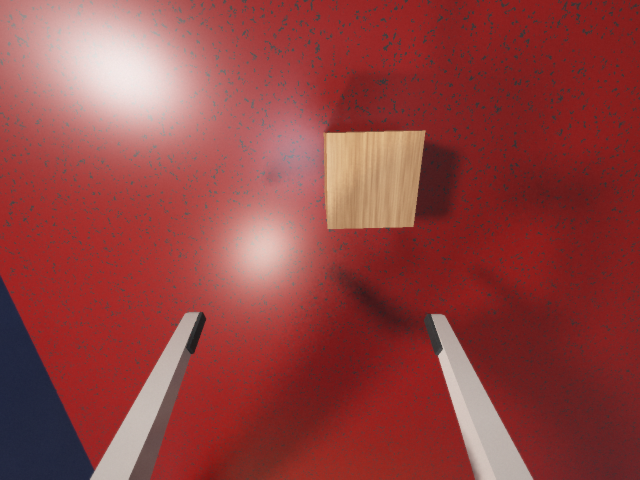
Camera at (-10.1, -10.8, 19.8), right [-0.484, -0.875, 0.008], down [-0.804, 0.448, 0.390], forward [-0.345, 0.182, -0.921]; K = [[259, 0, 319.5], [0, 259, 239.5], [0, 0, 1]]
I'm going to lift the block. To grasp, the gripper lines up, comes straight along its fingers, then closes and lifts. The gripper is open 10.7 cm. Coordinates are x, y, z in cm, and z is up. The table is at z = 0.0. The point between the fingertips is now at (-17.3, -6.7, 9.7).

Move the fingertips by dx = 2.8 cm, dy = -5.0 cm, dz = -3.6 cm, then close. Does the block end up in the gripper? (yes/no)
yes
